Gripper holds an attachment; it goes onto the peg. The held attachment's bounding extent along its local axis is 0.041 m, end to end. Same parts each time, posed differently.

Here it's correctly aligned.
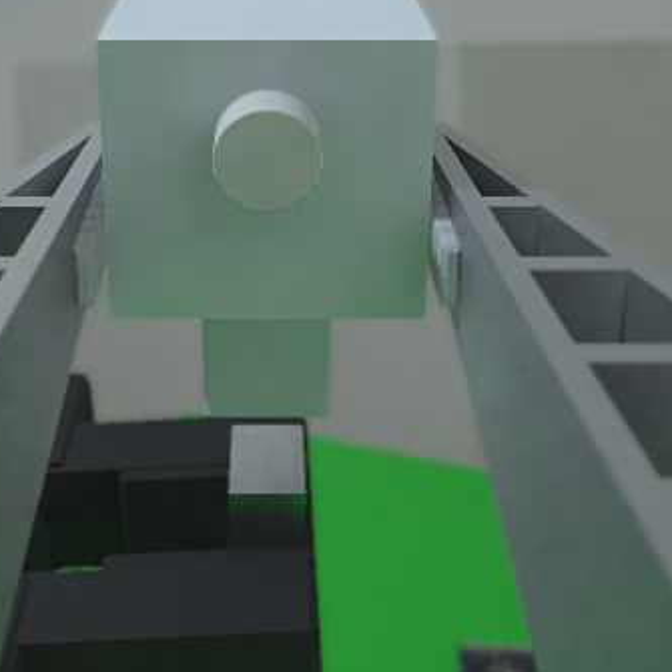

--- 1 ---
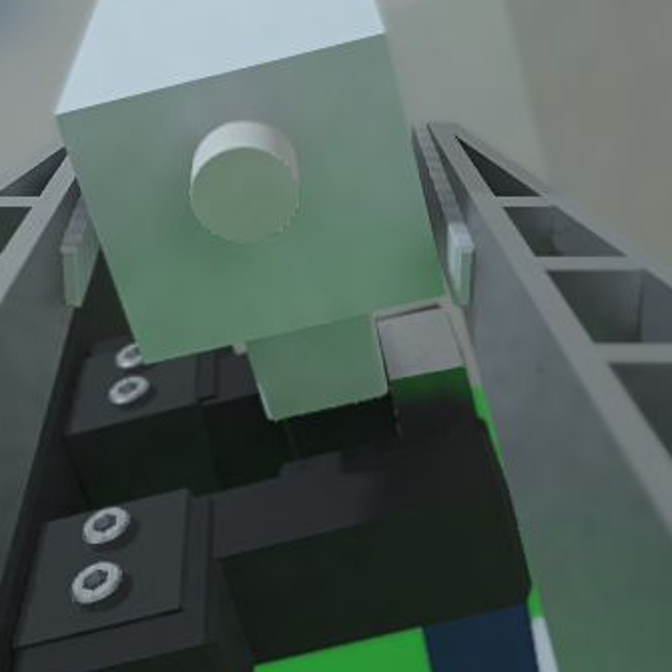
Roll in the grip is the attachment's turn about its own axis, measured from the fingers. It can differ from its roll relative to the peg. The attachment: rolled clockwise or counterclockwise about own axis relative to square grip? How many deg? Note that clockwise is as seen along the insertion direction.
Counterclockwise, 1°
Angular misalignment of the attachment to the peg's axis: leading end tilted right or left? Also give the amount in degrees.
Right, 3°
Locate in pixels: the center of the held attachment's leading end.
[323, 359]

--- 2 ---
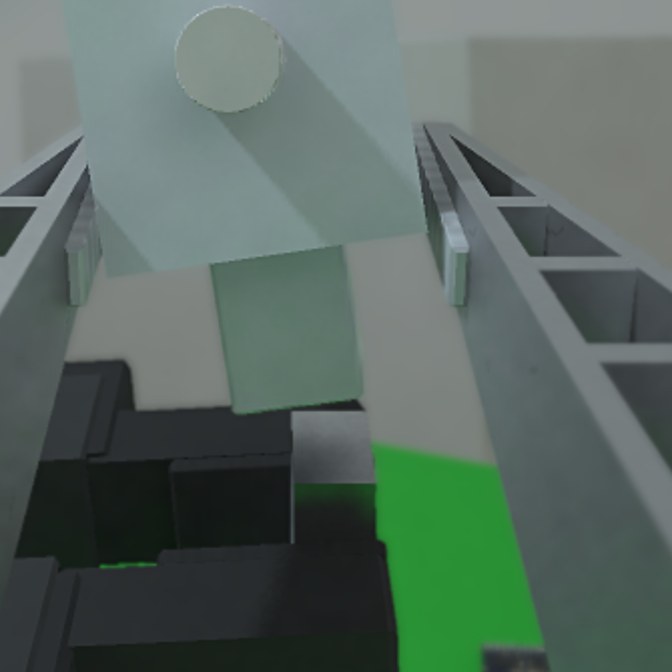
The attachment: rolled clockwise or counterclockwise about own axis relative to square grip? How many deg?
Clockwise, 4°
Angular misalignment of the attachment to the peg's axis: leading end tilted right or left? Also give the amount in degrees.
Right, 10°
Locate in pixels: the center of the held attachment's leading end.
[302, 381]

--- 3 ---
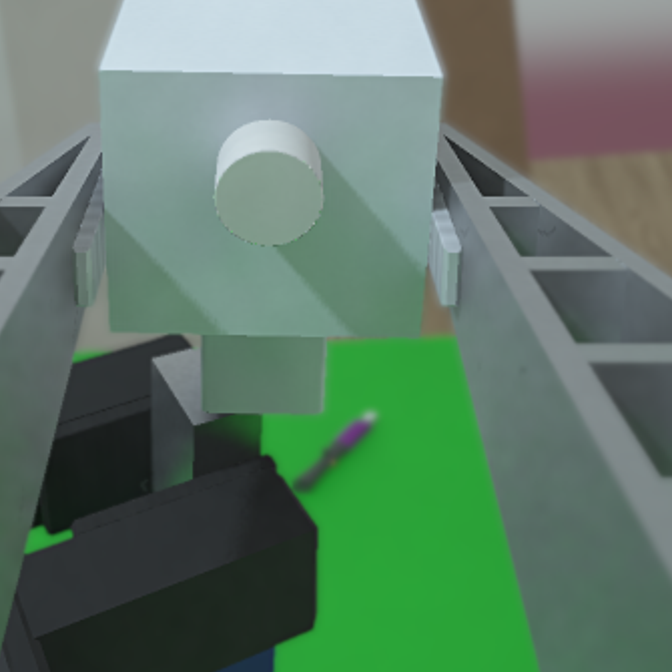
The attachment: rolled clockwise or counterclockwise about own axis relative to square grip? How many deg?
0°
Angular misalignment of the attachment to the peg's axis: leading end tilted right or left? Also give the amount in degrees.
Right, 1°
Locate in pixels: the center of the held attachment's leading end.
[262, 364]

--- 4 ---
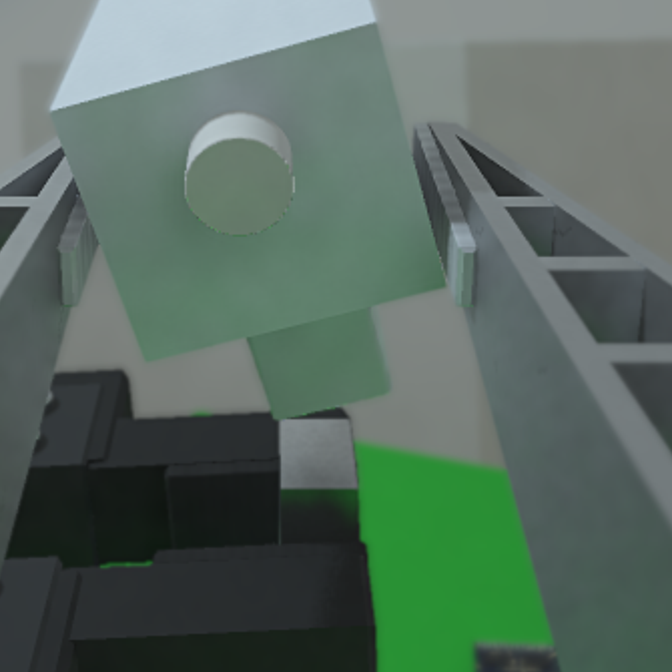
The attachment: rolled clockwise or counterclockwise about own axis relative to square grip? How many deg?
0°
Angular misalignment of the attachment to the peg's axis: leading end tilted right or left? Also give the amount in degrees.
Right, 16°
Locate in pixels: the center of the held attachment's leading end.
[329, 360]

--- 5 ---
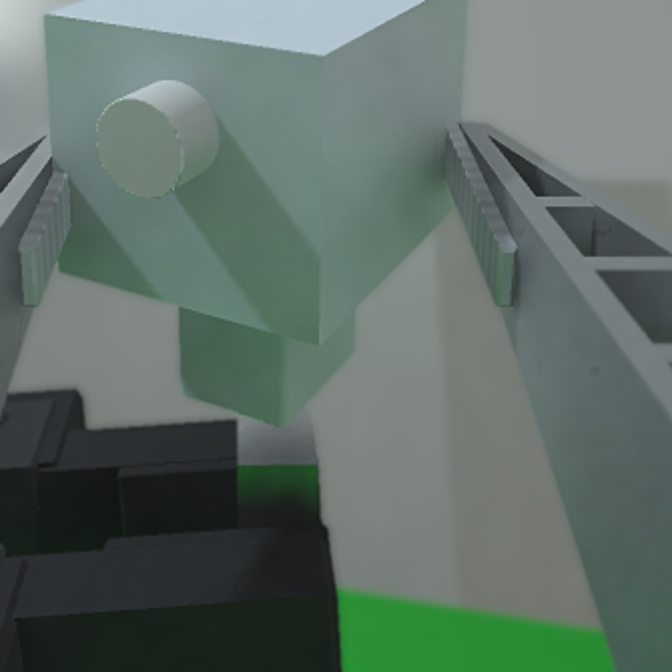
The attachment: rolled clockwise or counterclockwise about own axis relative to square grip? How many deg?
Clockwise, 29°
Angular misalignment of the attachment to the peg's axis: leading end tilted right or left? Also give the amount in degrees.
0°
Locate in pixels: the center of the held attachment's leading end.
[270, 372]

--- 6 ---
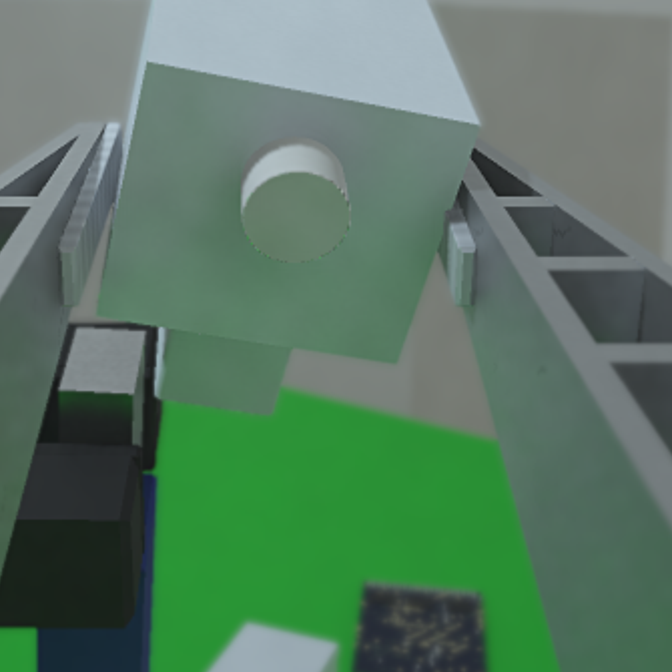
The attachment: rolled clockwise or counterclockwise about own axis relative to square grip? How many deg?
Counterclockwise, 2°
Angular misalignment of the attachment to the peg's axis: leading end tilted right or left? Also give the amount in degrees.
Left, 9°
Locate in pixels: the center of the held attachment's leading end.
[214, 356]
